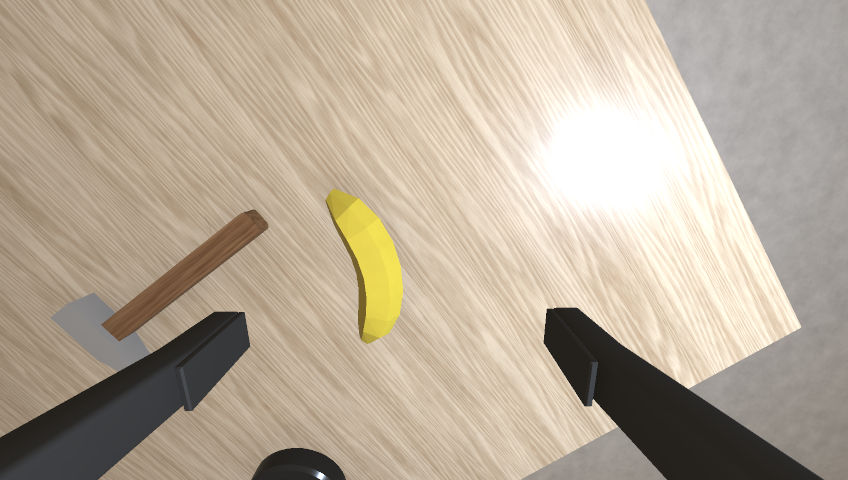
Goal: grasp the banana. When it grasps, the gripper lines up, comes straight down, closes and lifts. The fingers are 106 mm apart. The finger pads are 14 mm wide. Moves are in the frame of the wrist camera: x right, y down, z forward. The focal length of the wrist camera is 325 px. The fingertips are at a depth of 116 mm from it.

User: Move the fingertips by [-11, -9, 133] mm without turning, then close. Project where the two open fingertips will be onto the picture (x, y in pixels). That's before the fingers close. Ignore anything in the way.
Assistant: [328, 270] and [466, 268]

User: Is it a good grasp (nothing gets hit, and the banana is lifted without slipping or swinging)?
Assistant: Yes.

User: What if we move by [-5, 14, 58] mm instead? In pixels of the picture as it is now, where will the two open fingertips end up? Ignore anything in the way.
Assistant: [297, 325] and [494, 323]

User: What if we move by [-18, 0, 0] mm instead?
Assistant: [198, 328] and [495, 325]
